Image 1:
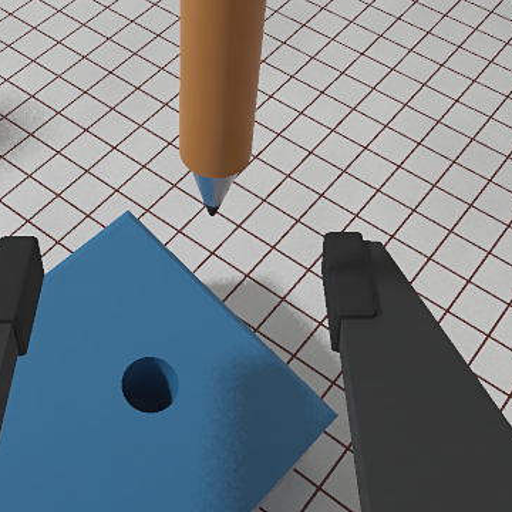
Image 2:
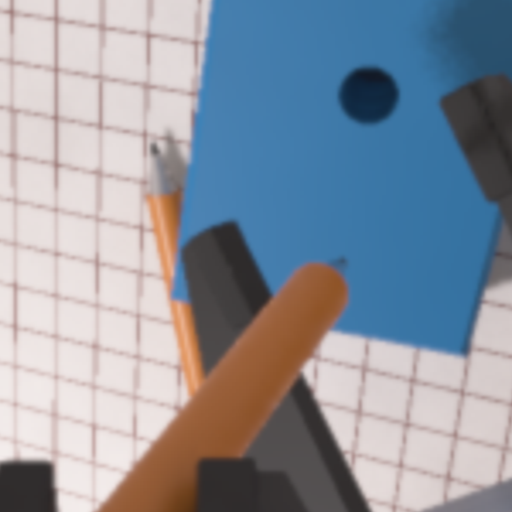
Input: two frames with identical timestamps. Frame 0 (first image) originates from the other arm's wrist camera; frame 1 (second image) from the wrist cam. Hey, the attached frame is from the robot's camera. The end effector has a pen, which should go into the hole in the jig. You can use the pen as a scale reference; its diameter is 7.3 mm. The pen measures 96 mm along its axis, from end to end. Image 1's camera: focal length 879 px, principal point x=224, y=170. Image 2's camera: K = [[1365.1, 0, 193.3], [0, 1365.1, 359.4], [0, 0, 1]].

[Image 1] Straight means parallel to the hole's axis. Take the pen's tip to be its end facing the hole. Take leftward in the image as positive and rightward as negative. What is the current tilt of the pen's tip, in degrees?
-10°
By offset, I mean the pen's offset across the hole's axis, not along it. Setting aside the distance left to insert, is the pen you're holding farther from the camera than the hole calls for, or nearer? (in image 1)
Nearer
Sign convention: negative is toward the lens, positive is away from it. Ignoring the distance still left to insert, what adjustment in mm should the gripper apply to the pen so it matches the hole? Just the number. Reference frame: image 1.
1.2
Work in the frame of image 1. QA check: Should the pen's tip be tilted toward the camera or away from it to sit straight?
The tip should be tilted 6° away from the camera.
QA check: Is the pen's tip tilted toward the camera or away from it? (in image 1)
The tip is tilted 6° toward the camera.
